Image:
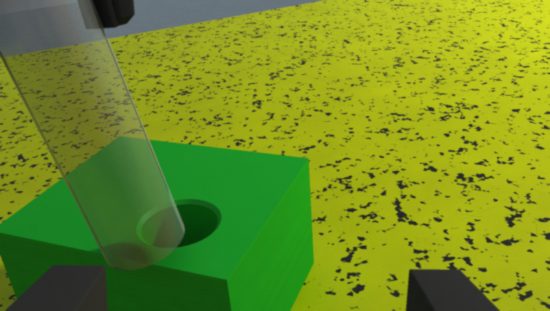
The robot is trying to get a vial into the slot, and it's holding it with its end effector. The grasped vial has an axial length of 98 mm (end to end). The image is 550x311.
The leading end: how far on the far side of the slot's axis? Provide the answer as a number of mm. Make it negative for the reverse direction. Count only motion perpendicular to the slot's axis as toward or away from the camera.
-15
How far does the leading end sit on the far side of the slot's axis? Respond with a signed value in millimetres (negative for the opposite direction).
-15
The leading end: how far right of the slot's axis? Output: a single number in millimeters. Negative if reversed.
-12
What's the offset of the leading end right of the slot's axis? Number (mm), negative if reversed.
-12
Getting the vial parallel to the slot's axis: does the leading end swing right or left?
Left
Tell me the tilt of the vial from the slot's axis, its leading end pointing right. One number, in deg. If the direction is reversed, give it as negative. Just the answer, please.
10
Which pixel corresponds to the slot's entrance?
[179, 221]
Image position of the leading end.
[146, 243]
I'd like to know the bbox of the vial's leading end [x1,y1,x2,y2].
[110, 220, 181, 269]
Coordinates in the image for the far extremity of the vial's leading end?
[143, 223]
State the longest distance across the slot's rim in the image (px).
78 px
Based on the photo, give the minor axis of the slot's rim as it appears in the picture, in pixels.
42 px
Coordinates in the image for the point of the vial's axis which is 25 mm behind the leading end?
[115, 177]
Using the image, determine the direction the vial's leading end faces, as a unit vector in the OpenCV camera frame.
[0.23, 0.84, 0.50]
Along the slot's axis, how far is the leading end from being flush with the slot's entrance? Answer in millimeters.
5 mm
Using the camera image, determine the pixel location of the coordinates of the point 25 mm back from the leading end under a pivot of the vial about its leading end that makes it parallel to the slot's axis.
[130, 173]
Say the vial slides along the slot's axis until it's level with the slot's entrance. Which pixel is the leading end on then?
[148, 256]
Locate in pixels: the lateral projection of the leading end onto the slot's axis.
[177, 209]
